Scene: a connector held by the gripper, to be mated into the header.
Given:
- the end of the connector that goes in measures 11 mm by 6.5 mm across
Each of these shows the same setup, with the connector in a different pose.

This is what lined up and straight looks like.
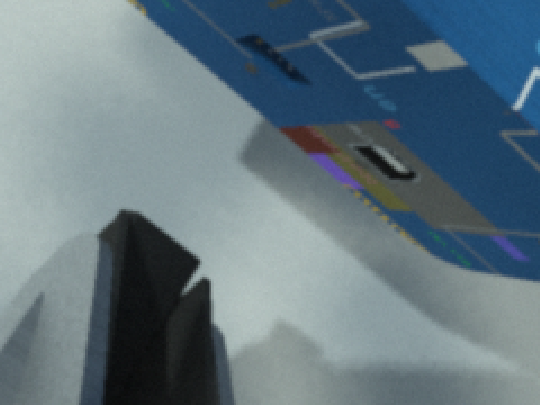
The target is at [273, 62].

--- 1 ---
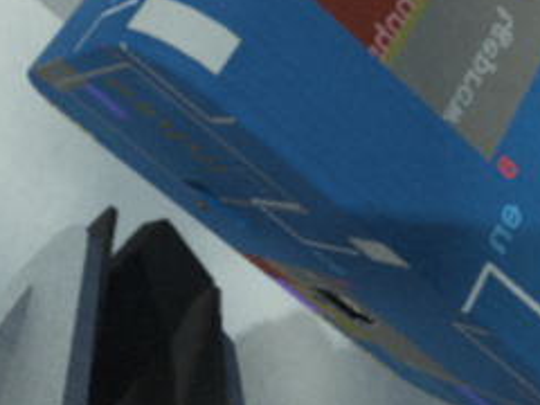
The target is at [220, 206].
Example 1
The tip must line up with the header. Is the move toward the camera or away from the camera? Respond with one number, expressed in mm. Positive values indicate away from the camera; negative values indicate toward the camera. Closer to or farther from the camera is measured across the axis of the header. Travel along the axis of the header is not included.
-3.0
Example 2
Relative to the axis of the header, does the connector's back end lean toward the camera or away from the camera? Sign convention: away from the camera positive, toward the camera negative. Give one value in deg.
-20
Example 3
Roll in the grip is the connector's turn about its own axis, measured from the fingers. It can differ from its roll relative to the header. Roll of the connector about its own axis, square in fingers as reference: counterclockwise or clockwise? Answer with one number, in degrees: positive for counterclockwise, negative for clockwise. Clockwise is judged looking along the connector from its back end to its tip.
-2
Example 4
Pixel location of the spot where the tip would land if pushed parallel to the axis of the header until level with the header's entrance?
[210, 204]
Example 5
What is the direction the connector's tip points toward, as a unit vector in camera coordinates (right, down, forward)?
[0.59, -0.52, 0.62]

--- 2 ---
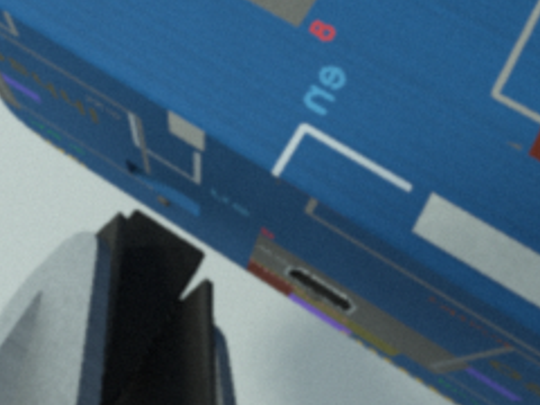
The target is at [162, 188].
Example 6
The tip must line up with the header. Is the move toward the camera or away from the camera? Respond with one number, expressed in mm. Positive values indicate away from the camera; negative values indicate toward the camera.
-2.6
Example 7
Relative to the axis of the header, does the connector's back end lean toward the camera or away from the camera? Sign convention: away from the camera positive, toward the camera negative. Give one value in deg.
-19
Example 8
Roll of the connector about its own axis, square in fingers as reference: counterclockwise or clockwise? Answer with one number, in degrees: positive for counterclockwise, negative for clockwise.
25
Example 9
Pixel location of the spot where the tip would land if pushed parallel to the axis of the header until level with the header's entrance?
[186, 209]
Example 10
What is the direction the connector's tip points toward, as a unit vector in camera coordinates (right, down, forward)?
[0.48, -0.60, 0.64]

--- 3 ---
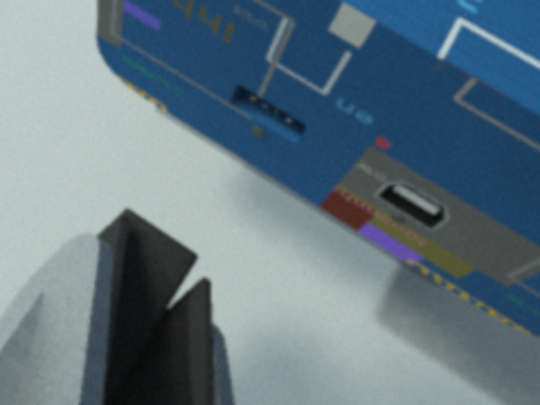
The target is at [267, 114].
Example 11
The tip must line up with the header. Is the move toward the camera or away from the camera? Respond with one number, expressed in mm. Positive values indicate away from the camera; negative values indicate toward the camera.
2.1
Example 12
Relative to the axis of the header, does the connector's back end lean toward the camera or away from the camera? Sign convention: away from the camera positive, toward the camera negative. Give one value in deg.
7
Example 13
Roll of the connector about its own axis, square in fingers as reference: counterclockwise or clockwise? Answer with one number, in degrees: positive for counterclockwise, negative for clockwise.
24
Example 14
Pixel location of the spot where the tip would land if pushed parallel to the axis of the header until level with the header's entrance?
[252, 96]
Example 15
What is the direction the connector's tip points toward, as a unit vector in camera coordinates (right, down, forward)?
[0.54, -0.76, 0.36]

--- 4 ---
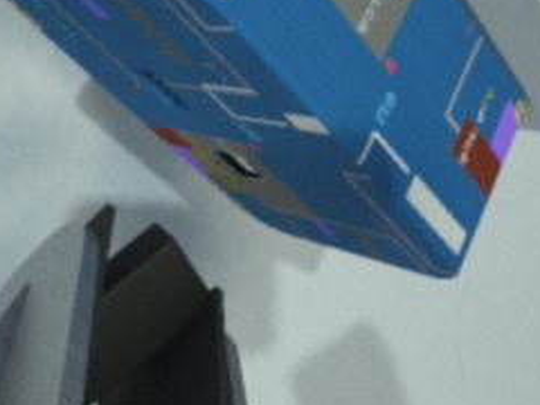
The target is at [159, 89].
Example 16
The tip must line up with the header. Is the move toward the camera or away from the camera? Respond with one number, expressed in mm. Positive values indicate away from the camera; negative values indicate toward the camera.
22.1
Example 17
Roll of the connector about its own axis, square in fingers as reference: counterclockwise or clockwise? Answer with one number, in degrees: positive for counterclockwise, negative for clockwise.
-10
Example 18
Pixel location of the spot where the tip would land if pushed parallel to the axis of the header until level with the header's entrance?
[273, 100]
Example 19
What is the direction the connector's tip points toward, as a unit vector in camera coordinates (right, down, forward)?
[0.78, -0.57, 0.27]

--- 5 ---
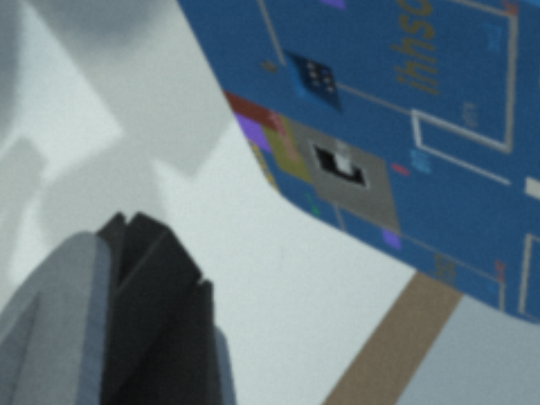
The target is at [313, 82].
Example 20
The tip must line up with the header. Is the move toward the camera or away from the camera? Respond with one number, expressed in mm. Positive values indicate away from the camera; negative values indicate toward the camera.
-12.7
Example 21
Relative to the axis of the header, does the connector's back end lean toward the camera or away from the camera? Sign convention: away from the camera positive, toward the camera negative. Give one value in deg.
-6
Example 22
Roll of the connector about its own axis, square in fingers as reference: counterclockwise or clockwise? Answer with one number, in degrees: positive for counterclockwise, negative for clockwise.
-25
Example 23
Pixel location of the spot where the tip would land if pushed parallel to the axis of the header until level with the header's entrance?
[267, 96]
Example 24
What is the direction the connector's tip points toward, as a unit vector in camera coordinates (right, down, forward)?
[0.61, -0.67, 0.43]

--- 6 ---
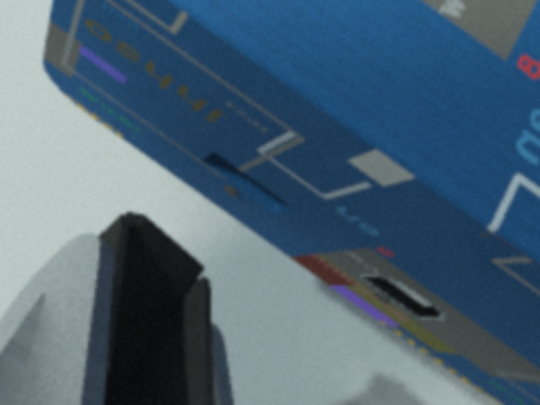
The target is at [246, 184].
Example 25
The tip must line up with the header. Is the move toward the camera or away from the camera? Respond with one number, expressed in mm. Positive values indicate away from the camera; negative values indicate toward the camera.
-9.3
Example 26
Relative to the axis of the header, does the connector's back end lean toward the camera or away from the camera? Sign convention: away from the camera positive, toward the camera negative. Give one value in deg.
0
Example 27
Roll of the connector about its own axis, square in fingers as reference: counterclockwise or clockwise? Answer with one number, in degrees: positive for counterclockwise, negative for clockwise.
0
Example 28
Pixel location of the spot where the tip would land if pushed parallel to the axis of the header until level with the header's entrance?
[204, 179]
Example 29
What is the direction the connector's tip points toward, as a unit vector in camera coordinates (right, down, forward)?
[0.58, -0.73, 0.36]
